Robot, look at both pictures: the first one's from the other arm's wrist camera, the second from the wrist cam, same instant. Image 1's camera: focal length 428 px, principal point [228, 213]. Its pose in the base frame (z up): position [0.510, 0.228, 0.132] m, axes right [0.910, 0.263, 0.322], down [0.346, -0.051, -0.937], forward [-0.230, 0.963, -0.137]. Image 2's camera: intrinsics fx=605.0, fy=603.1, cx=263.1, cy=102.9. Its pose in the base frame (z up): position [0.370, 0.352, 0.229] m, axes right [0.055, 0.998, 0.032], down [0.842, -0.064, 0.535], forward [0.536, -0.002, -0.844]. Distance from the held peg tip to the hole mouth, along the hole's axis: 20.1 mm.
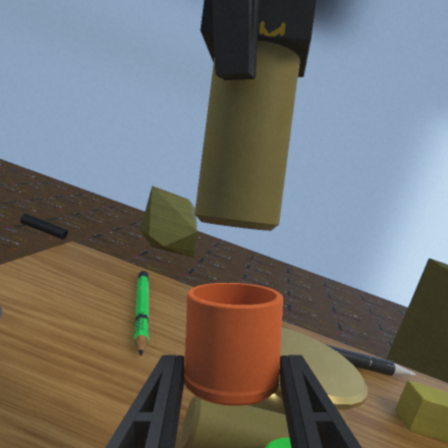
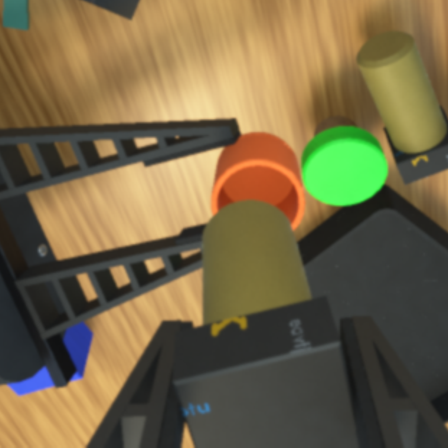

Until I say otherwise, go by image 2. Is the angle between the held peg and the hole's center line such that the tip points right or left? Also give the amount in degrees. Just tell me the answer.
Left, 5°
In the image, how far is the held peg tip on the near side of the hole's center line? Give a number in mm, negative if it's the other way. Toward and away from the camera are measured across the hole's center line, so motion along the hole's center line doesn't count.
-0.3
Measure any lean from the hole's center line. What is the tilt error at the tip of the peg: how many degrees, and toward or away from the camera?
3° toward the camera
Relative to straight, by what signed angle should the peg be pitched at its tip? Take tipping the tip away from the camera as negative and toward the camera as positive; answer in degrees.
-3°
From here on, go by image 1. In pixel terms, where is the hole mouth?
[235, 293]
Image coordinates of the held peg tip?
[235, 226]
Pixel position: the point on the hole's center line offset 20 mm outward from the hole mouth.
[237, 225]
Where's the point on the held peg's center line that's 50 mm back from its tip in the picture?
[257, 51]
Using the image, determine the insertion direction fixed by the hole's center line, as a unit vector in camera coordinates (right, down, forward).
[-0.04, 1.00, 0.06]
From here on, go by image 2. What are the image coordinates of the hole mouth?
[258, 203]
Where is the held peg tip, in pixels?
[247, 236]
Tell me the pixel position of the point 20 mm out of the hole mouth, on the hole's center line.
[258, 235]
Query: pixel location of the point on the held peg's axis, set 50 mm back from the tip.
[267, 378]
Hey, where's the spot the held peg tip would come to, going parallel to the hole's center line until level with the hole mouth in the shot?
[248, 204]
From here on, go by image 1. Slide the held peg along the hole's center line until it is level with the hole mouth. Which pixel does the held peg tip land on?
[232, 295]
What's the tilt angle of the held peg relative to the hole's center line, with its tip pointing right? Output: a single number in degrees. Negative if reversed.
-5
